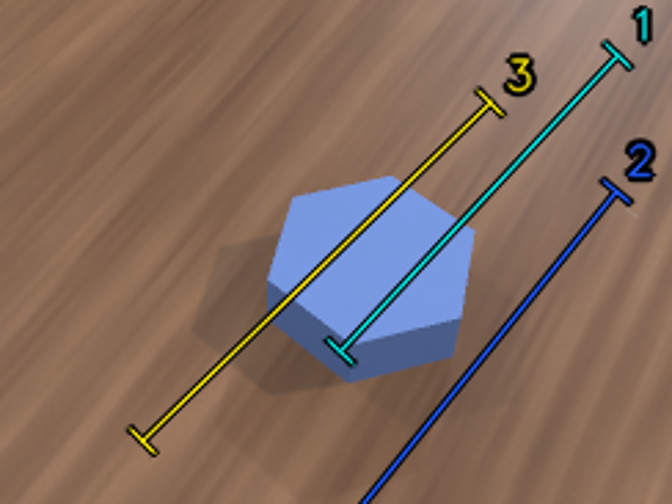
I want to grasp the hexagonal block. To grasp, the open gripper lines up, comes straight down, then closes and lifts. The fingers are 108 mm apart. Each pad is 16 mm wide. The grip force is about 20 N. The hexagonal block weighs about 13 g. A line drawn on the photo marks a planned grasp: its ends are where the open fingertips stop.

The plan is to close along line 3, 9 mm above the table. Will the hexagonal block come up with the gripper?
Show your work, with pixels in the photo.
Open fingertips: (142, 441) and (490, 102)
Way in: clear.
The fingers overlap it by 4 mm from their tips.
Width at the pads: 36 mm
Once gripped, the pads press on it head-on.
Weight: about 13 g
Center of mass: (370, 275), 7 mm horizontally from the middle of where it's gripped
The pads can hold that.
Answer: Yes.
